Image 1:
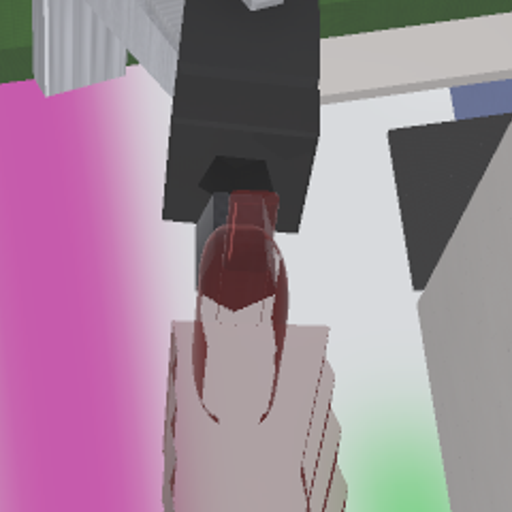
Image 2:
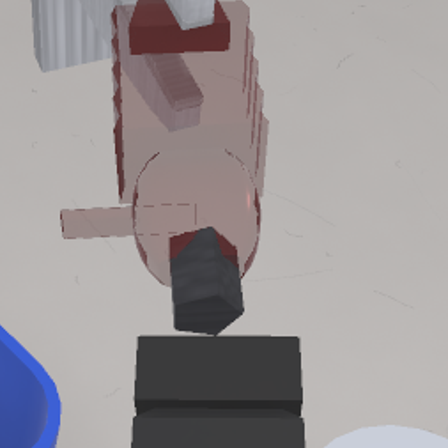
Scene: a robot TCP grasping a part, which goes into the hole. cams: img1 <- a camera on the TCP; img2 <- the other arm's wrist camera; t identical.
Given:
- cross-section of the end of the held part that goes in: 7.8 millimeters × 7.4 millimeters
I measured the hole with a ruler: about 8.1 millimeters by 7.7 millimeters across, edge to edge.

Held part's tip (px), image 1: [234, 217]
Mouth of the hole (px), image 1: [237, 181]
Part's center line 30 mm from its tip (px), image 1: [245, 471]
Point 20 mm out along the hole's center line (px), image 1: [228, 337]
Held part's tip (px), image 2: [205, 316]
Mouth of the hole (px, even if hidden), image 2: [218, 370]
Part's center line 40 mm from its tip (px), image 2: [181, 63]
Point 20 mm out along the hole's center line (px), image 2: [219, 212]
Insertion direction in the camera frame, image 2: [-0.01, 0.82, -0.58]
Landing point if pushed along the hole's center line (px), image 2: [205, 370]
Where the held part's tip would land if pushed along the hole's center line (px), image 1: [237, 171]
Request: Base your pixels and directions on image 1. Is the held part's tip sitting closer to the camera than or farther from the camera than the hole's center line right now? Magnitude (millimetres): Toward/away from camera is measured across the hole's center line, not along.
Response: Closer, 1 mm
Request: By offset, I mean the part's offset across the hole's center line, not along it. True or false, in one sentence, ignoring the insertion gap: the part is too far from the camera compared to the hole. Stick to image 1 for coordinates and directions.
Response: False, it is not too far from the camera.
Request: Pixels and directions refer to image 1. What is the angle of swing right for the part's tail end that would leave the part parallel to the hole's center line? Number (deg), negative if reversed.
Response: -4
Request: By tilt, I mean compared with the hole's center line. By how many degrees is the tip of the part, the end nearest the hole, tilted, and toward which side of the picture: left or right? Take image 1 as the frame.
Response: 4° to the left
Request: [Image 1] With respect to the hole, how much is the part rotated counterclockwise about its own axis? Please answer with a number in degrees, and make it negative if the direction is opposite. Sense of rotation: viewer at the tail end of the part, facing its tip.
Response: 1
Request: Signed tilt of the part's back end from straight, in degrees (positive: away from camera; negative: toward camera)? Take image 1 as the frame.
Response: -5°
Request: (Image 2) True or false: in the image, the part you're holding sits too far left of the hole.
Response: True
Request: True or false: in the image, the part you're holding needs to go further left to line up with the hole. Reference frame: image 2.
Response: False
